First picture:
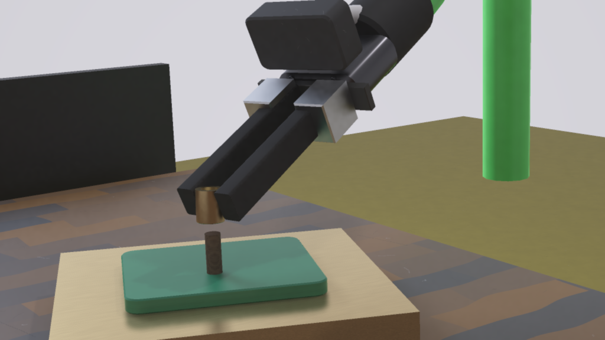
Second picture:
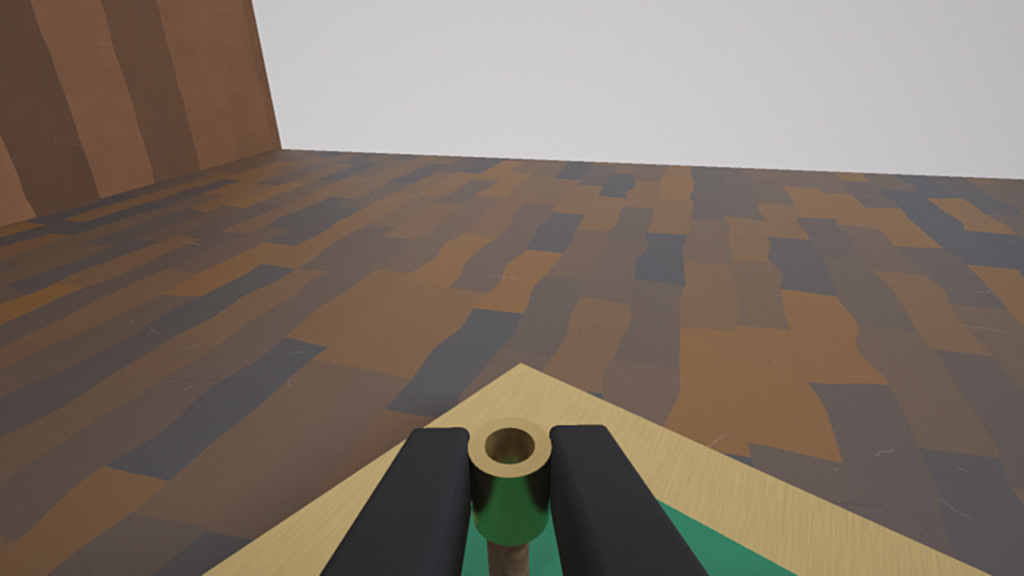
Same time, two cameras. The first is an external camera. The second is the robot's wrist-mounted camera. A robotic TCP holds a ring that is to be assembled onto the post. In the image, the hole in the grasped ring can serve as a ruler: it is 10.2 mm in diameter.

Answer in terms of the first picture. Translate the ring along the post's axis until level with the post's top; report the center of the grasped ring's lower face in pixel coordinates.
(211, 233)
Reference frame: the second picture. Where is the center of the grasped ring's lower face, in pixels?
(510, 512)
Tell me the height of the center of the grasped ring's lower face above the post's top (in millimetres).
7.1
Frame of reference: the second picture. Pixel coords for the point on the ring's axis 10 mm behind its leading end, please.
(510, 479)
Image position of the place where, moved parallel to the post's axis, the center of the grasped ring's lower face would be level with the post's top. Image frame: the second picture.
(511, 536)
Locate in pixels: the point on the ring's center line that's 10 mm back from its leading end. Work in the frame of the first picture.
(209, 204)
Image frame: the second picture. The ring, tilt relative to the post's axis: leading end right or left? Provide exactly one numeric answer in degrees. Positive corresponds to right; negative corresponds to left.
-1
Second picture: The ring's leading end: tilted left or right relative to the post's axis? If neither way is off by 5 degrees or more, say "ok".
ok
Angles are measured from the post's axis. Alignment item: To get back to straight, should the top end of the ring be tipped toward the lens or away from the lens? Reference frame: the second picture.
The top end should be tipped 3° away from the lens.
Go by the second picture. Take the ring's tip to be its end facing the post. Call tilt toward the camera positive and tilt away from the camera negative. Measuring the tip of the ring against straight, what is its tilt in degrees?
-3°
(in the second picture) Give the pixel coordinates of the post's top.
(507, 536)
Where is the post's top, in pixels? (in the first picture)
(212, 233)
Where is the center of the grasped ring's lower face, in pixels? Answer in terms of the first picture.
(210, 221)
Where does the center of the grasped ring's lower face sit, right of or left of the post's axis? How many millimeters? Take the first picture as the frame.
0.7 mm left
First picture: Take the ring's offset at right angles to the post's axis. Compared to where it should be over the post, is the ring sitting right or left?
left
